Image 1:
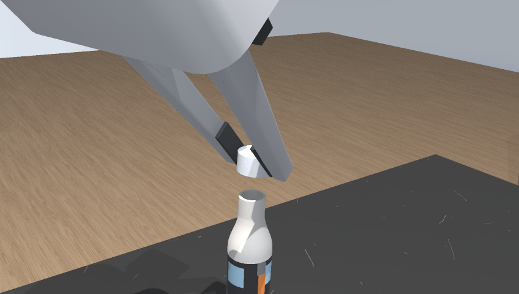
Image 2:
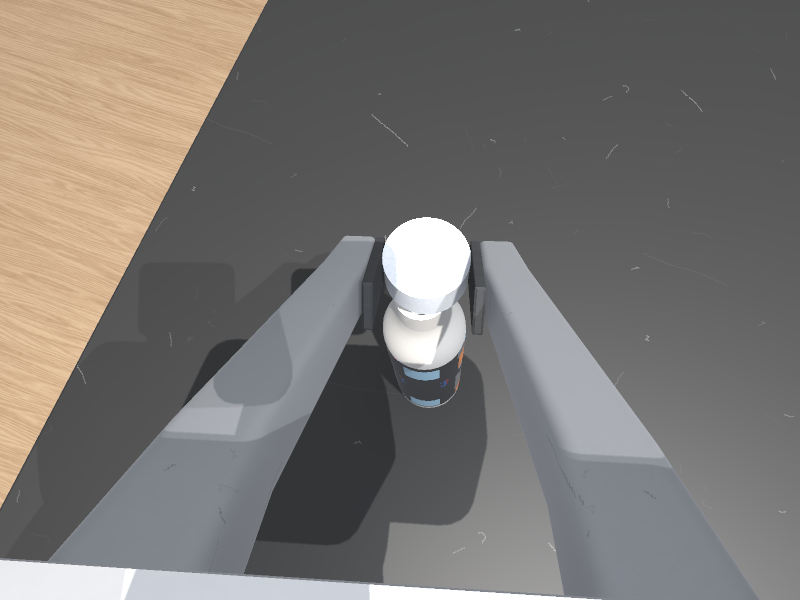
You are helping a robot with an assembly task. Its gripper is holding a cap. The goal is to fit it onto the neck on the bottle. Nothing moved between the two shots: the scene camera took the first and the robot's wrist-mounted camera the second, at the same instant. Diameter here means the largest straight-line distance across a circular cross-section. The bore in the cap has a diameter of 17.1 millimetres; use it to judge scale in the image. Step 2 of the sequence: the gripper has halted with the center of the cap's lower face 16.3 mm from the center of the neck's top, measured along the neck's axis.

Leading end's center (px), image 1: [255, 170]
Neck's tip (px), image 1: [252, 195]
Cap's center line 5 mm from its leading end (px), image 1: [255, 162]
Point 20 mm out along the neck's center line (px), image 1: [253, 163]
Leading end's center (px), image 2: [426, 275]
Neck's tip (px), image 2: [421, 292]
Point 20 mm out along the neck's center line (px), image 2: [418, 267]
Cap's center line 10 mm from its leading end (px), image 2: [426, 259]
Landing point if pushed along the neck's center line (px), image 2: [427, 295]
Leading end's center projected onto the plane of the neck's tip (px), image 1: [253, 196]
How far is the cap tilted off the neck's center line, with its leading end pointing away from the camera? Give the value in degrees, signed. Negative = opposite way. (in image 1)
-1
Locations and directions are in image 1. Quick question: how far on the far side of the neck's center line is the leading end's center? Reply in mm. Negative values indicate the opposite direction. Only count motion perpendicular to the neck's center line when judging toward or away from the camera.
-1.7
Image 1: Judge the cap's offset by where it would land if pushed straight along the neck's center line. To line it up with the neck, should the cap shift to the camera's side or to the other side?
the other side
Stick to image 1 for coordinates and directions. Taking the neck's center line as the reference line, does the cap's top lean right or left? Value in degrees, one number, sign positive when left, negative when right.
-2
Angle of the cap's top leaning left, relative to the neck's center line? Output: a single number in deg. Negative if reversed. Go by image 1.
-2
